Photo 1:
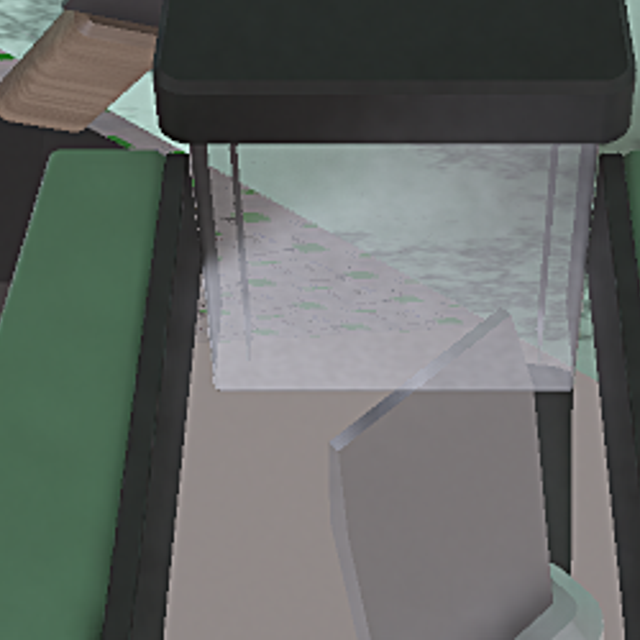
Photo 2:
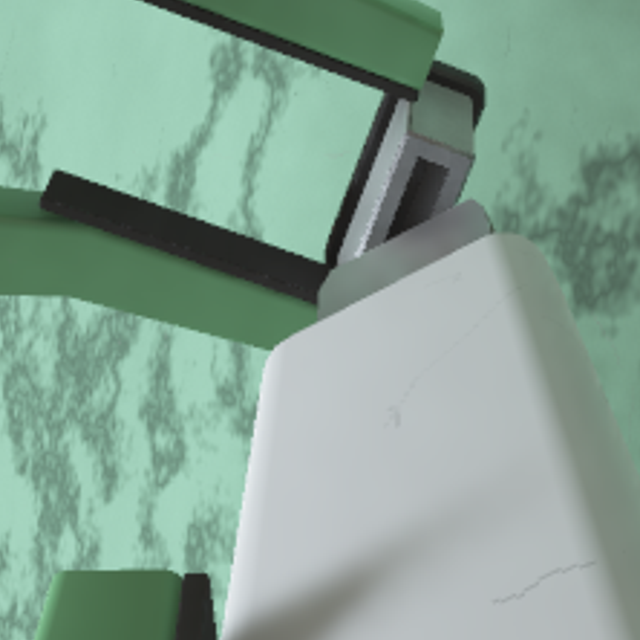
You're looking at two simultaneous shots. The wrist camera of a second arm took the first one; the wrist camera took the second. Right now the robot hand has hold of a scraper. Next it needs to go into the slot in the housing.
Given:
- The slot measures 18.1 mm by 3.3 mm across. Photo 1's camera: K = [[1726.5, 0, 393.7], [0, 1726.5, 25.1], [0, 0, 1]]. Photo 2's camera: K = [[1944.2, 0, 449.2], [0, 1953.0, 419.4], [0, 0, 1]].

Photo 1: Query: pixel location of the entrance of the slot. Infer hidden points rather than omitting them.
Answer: [394, 348]
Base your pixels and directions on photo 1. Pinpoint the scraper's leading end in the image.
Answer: [422, 376]
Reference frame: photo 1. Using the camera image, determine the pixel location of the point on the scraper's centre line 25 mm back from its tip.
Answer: [456, 592]
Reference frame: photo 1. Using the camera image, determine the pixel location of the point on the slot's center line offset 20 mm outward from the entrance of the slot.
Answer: [394, 532]
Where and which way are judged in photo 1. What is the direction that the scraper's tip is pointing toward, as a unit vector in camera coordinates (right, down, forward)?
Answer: [-0.11, -0.76, -0.64]
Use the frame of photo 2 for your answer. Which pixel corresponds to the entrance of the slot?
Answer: [399, 248]
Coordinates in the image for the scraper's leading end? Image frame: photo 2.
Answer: [403, 238]
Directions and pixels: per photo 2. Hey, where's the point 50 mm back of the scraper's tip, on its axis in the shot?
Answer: [420, 393]
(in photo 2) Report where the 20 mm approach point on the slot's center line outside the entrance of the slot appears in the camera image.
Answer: [394, 321]
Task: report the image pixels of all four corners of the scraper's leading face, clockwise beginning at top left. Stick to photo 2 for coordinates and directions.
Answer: [331, 270], [471, 197], [475, 206], [336, 278]
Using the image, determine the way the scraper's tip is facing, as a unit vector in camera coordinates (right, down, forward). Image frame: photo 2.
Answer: [-0.05, -0.30, 0.95]
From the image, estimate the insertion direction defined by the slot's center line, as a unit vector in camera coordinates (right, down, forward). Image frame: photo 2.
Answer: [0.00, -0.40, 0.92]
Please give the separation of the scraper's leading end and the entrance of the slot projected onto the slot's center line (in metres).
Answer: 0.0025 m
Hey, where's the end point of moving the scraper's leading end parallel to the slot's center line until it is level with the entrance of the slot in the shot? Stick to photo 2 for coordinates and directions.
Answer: [403, 230]
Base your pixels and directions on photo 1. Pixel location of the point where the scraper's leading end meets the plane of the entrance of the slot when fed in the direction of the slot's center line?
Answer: [423, 351]
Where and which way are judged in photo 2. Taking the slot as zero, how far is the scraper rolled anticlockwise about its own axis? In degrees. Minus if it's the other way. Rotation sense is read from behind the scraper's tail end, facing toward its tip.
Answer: -41
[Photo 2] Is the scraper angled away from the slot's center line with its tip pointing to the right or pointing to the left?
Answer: Left
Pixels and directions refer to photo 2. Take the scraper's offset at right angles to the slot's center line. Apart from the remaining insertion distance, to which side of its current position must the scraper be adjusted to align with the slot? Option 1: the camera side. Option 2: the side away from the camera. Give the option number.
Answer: 2
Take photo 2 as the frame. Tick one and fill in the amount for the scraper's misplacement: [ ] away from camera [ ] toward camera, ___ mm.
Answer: Toward camera, 1.8 mm
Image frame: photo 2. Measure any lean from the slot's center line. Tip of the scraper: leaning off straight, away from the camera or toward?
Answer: Away
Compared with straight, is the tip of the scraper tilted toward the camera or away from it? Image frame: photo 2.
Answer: The tip is tilted 6° away from the camera.
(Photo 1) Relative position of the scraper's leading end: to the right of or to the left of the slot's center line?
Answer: Right
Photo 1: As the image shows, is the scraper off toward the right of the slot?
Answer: Yes
